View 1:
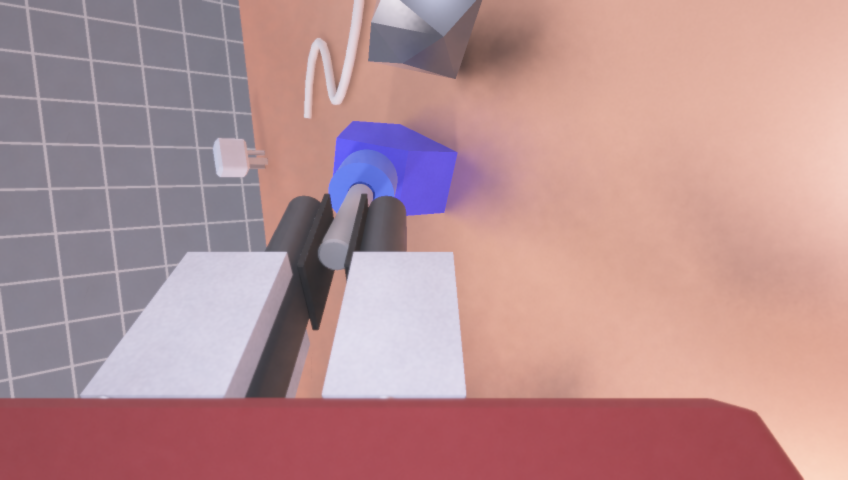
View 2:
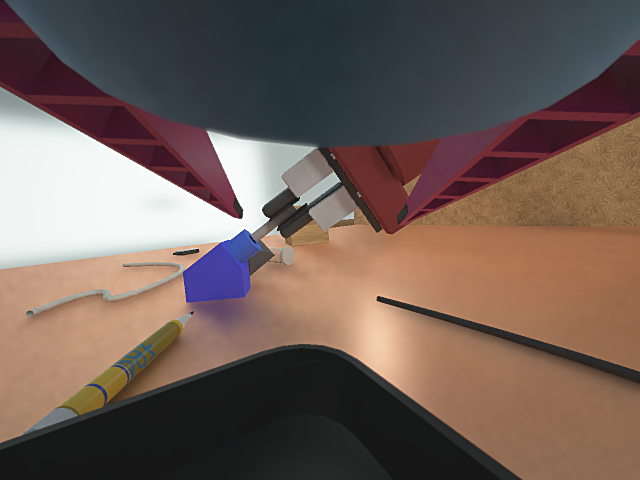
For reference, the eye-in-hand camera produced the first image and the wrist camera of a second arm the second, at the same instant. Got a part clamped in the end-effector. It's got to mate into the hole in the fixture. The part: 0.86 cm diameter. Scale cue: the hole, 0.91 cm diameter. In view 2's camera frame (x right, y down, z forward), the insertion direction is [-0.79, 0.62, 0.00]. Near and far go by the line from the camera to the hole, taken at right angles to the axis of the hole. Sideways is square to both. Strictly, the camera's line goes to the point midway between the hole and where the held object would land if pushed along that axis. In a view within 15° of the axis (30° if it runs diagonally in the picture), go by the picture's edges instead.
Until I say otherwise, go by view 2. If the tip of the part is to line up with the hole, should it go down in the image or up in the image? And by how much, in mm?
0 mm

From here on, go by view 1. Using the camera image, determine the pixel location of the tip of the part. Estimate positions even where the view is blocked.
[360, 195]

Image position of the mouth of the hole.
[361, 195]

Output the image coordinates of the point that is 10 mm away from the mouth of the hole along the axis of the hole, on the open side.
[357, 205]

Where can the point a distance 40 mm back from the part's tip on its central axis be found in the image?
[338, 247]

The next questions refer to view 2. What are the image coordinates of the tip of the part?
[253, 238]

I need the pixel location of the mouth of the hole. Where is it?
[252, 239]

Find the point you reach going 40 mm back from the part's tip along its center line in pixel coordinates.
[290, 209]

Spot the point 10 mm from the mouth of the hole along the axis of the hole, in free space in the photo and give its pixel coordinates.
[261, 232]

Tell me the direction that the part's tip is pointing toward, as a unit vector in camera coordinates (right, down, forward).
[-0.79, 0.62, 0.00]

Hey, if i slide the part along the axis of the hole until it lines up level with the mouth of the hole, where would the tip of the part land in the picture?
[252, 239]

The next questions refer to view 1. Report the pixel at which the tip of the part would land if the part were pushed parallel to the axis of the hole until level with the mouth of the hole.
[361, 194]

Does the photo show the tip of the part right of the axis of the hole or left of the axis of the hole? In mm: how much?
0 mm
